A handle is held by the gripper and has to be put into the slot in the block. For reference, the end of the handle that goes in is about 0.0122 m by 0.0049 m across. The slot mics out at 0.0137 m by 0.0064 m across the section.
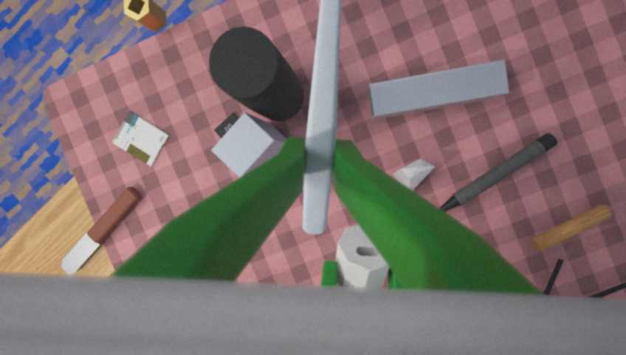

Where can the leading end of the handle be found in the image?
(314, 232)
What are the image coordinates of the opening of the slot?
(367, 251)
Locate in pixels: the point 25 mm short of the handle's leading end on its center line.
(316, 202)
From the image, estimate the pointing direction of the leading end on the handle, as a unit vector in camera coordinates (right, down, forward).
[-0.04, 0.67, 0.74]
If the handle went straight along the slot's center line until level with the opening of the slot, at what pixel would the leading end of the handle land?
(312, 254)
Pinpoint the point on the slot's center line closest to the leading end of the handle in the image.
(373, 228)
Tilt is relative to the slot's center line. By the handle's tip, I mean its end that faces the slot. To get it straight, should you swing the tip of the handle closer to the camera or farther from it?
closer
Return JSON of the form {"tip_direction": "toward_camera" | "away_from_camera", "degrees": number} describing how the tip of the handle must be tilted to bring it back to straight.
{"tip_direction": "toward_camera", "degrees": 4.2}
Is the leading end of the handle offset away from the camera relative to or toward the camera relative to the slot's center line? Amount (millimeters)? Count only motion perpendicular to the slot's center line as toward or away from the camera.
toward, 8.9 mm
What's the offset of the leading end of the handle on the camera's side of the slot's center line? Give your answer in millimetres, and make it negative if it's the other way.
+8.9
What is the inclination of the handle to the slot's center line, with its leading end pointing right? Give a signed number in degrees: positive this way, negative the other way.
-0.9
